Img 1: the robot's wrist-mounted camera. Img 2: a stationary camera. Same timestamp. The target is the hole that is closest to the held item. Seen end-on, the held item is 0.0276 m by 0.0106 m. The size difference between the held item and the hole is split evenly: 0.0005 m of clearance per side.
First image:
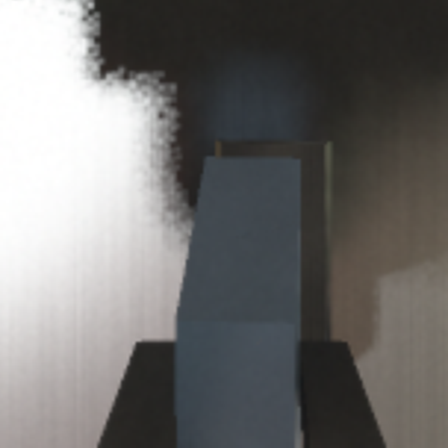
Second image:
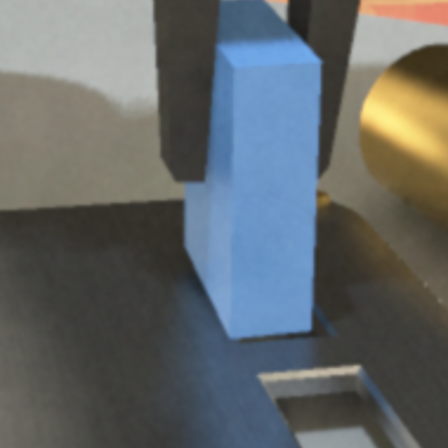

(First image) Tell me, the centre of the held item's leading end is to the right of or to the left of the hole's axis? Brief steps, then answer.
Leading end at [253, 279], hole at [273, 275]
Gap along the axis ≈ 1.2 mm
Pushed straight in, it lands at [253, 274]
Its miss has a component of 19.2 px left
Scale that way ≈ 8.91 px/mm
Offset = 19.2 / 8.91 = 2.2 mm
Final answer: Left
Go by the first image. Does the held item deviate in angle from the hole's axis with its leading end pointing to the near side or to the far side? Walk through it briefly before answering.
If it were straight, the held item would be seen about 22° from end-on
It's seen about 26° from end-on
Its tail end leans 26 - 22 = 4° to the far side, so its leading end points to the near side
Final answer: Near side
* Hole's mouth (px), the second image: [259, 292]
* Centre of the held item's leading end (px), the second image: [244, 285]
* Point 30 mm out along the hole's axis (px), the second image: [265, 79]
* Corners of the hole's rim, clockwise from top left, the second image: [194, 256], [273, 251], [332, 333], [243, 340]
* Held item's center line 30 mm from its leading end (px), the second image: [248, 75]
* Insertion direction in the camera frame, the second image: [-0.01, 0.94, 0.33]
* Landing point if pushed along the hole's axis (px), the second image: [244, 294]
